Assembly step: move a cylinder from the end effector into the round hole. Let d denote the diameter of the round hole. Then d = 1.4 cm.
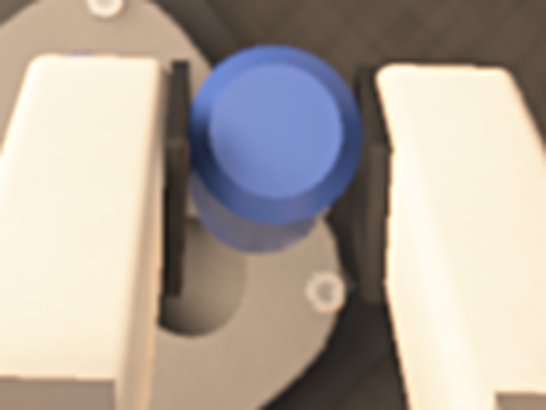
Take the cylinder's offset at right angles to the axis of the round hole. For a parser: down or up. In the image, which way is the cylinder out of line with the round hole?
up
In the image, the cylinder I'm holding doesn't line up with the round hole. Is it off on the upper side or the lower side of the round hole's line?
upper
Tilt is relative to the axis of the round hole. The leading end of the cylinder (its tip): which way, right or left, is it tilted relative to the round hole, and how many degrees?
Right, 2°
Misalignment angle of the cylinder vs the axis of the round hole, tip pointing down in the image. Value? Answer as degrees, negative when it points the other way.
4
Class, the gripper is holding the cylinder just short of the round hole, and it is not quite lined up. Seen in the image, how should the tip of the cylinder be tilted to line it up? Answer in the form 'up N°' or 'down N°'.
up 4°
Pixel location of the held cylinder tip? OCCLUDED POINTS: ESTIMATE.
[258, 184]
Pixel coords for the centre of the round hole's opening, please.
[190, 276]
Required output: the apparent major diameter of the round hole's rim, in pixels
122 px
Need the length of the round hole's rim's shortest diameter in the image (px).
115 px
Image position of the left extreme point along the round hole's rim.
[132, 276]
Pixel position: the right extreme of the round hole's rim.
[248, 276]
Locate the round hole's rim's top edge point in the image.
[190, 215]
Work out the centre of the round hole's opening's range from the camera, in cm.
19.3 cm
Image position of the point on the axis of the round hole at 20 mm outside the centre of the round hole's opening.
[196, 278]
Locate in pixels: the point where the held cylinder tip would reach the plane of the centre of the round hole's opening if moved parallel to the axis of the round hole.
[237, 198]
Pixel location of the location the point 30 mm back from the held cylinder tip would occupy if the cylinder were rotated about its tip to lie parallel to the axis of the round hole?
[286, 168]
